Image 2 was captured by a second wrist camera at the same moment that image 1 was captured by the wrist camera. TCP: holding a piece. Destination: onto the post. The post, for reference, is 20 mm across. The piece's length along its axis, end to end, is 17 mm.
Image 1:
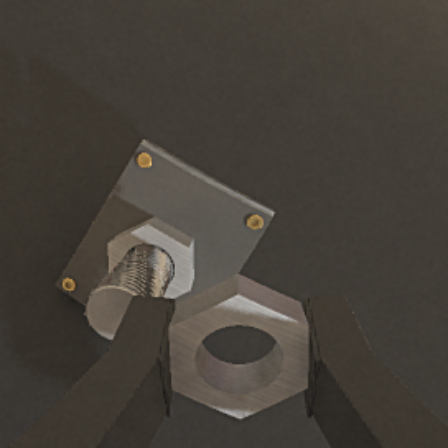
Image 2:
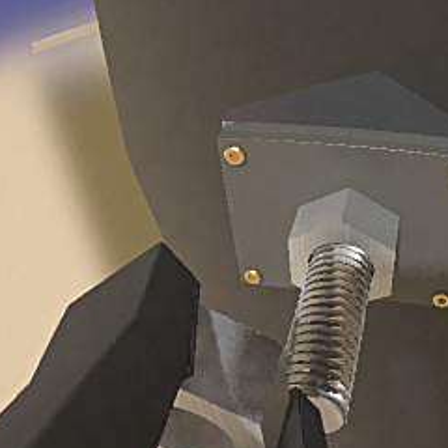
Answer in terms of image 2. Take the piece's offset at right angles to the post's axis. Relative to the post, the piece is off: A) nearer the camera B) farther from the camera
A
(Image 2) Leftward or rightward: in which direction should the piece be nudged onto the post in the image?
Rightward
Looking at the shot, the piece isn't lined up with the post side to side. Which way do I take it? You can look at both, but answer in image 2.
Right
